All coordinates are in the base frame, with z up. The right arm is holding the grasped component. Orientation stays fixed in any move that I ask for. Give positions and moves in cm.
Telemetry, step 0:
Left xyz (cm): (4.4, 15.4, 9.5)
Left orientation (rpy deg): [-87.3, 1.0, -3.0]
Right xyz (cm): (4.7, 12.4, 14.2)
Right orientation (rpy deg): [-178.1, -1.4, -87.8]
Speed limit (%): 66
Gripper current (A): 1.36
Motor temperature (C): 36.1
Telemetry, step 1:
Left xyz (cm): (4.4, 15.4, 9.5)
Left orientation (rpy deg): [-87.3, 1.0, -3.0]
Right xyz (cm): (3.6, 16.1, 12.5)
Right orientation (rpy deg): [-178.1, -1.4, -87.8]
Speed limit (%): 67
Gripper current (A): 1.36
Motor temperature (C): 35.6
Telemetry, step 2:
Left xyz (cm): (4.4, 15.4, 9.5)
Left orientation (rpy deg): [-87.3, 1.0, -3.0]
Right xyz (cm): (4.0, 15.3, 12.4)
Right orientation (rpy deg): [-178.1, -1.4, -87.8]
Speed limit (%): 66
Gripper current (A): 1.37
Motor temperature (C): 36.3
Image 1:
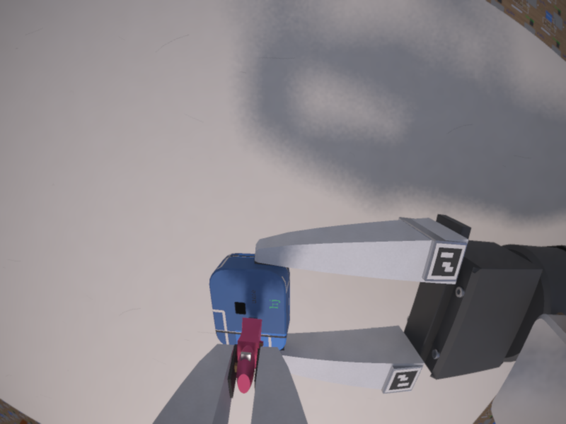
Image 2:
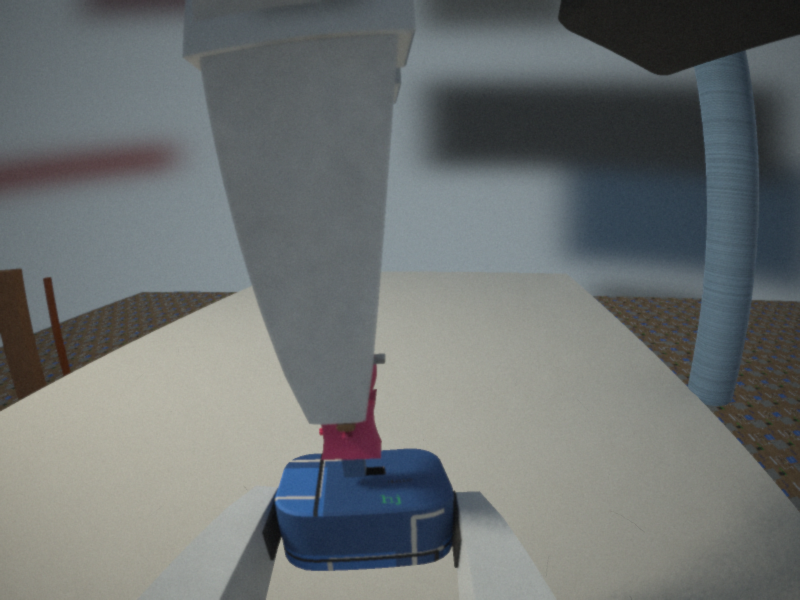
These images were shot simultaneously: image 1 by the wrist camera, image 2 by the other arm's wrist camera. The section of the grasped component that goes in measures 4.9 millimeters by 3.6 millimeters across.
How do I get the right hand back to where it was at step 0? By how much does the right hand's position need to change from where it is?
(0.7, -2.9, 1.8)
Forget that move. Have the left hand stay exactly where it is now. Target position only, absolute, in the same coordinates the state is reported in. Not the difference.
(4.4, 15.4, 9.5)
